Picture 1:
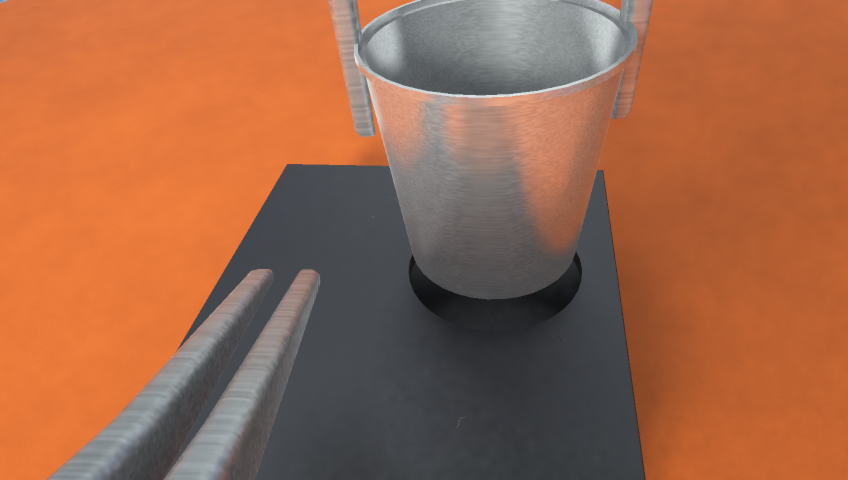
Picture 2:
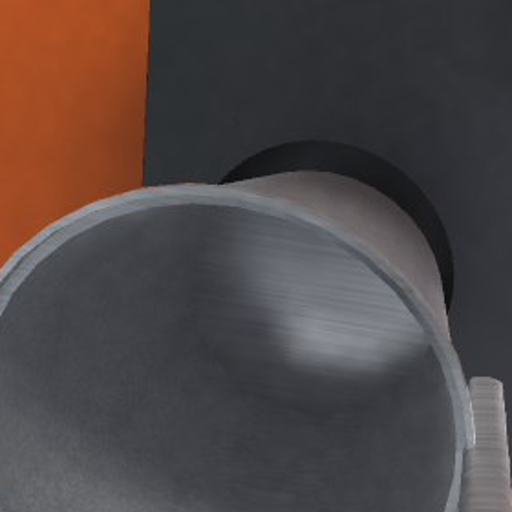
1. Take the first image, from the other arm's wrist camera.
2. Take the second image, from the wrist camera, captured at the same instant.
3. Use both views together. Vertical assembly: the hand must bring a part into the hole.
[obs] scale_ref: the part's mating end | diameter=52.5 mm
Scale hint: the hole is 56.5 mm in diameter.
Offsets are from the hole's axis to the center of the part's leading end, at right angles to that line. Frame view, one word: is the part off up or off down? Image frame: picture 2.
down
